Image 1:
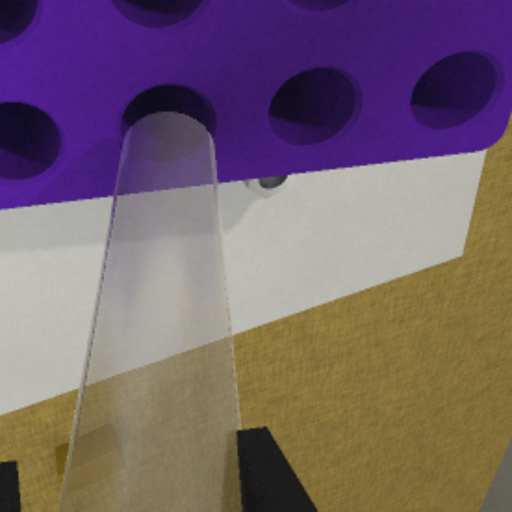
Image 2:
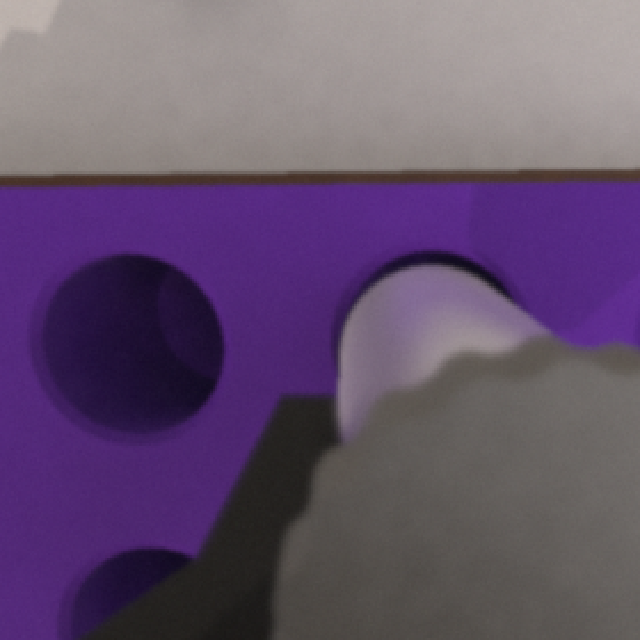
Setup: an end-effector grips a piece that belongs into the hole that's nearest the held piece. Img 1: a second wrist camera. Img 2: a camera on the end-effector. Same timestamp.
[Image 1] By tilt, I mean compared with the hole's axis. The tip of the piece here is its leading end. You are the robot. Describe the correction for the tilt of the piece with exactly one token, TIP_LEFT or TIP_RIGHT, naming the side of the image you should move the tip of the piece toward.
TIP_LEFT
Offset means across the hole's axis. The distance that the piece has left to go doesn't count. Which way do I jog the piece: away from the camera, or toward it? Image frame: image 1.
away
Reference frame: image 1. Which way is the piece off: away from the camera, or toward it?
toward
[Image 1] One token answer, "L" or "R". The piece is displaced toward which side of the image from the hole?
L
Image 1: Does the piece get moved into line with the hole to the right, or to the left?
right
